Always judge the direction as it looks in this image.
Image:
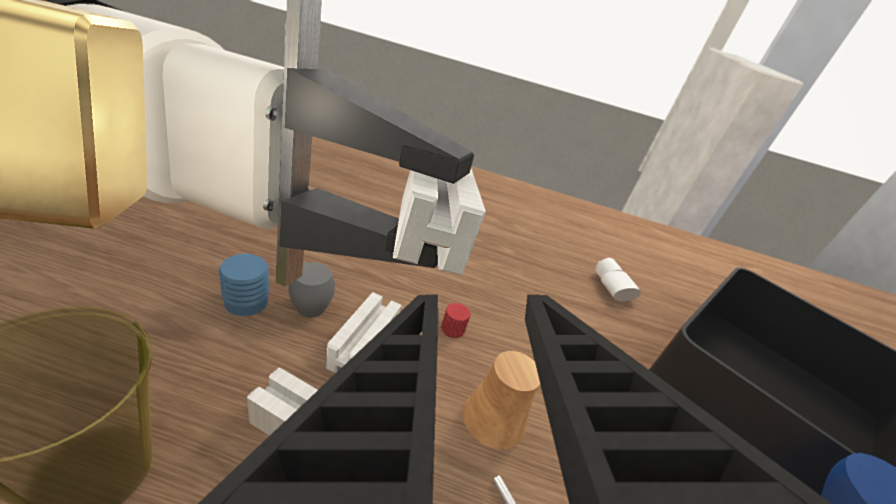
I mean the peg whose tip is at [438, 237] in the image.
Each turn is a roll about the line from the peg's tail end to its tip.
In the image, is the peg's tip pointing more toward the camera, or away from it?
Toward
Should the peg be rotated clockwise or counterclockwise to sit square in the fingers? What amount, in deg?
Counterclockwise, 5 degrees
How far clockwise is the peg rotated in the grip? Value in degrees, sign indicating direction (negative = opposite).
5
